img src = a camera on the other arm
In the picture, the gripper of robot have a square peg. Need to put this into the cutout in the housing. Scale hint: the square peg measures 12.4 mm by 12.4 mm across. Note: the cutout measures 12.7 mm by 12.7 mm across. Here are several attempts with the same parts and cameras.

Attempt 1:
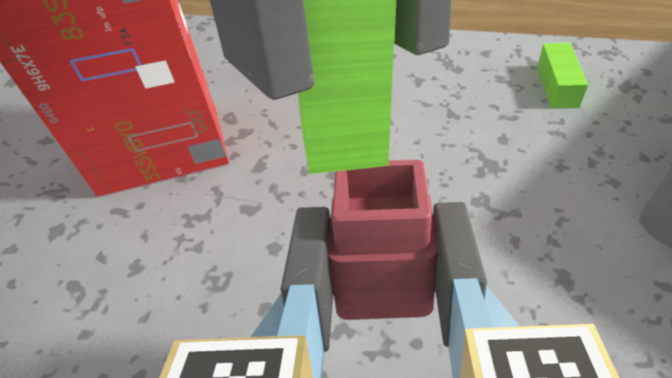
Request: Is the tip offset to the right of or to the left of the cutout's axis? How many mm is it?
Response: left, 5.9 mm

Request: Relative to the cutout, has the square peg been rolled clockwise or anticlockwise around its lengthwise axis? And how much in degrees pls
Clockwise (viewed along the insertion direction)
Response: anticlockwise, 11 deg

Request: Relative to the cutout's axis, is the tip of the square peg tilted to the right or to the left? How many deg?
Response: left, 3 deg
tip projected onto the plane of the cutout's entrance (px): [347, 194]
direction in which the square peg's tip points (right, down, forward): [-0.04, 0.71, 0.70]

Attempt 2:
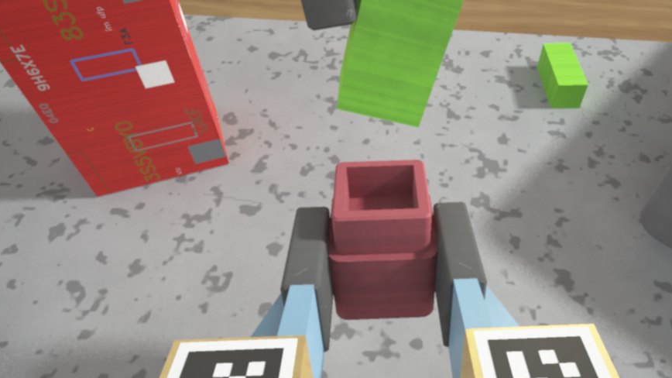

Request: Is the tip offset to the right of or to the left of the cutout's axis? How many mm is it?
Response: 0.0 mm

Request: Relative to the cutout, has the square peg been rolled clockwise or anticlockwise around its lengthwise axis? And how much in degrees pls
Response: 0 deg

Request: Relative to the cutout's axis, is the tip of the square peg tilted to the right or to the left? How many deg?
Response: left, 16 deg
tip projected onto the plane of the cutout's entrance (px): [380, 186]
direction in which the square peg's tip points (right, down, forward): [-0.27, 0.73, 0.63]

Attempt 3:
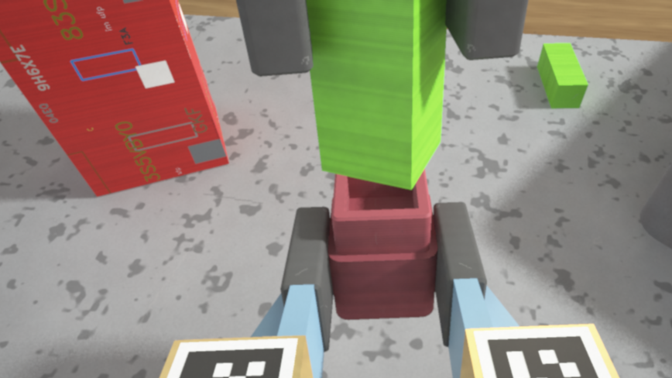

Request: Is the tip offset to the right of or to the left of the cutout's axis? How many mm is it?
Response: right, 0.6 mm

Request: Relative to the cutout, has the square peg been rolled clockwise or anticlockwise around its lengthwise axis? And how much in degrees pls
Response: clockwise, 23 deg

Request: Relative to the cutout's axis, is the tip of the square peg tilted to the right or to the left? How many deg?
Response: 0 deg
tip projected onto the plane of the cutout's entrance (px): [386, 242]
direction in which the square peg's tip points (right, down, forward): [0.01, 0.78, 0.63]

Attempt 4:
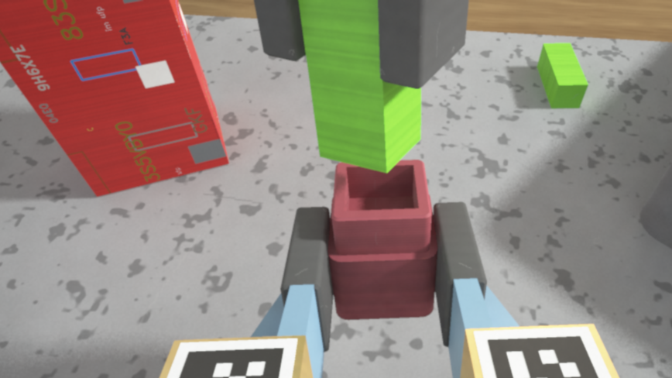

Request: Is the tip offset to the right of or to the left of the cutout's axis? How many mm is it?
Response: left, 1.3 mm

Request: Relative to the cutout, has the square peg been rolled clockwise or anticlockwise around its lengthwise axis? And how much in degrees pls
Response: clockwise, 30 deg

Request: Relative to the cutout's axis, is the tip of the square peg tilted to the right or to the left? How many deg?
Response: right, 1 deg
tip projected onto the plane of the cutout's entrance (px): [373, 189]
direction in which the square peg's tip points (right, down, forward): [0.03, 0.81, 0.59]

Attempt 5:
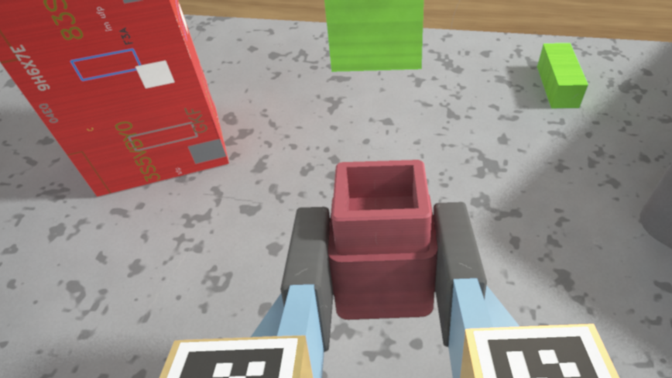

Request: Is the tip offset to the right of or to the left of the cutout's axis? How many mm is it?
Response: 0.0 mm

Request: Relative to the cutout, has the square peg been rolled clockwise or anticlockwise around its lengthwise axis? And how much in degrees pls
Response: 0 deg

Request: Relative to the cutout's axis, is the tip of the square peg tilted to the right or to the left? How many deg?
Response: 0 deg
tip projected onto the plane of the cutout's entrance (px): [380, 186]
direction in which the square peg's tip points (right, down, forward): [0.01, 0.75, 0.66]

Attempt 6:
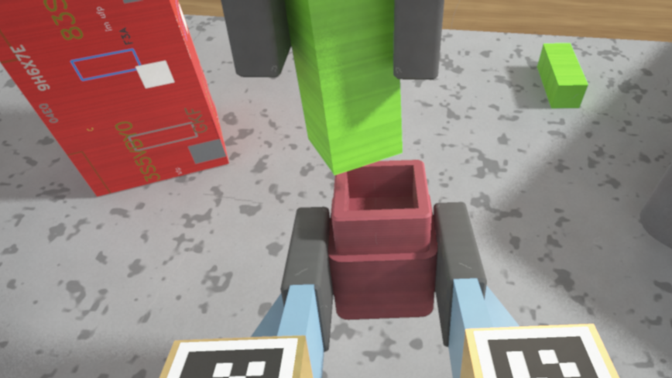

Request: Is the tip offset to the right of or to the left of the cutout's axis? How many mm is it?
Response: left, 4.3 mm

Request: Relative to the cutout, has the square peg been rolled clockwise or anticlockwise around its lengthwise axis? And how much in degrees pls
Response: anticlockwise, 25 deg

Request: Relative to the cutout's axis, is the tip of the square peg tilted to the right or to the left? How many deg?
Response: right, 2 deg
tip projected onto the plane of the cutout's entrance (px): [356, 181]
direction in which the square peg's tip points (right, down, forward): [0.04, 0.75, 0.66]

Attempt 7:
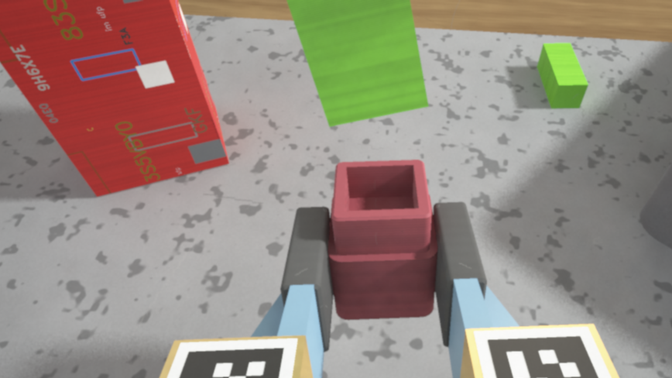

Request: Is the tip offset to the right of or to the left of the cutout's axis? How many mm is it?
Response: 0.0 mm

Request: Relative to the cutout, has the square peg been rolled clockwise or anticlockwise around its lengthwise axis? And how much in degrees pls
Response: 0 deg

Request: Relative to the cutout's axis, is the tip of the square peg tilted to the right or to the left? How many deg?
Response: right, 11 deg
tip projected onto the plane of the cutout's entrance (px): [382, 227]
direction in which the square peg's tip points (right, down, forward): [0.20, 0.73, 0.65]

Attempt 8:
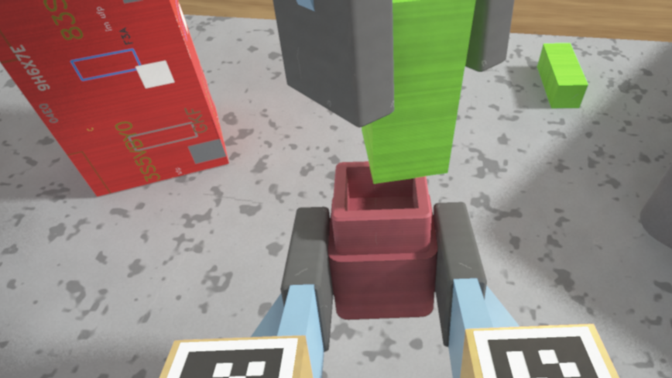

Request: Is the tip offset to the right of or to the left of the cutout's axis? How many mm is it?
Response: right, 4.0 mm

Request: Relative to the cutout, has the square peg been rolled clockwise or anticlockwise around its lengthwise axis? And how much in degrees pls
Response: anticlockwise, 9 deg

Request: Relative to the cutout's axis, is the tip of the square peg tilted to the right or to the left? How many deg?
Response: left, 1 deg
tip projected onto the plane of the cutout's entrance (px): [403, 185]
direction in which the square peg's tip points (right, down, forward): [-0.02, 0.59, 0.80]
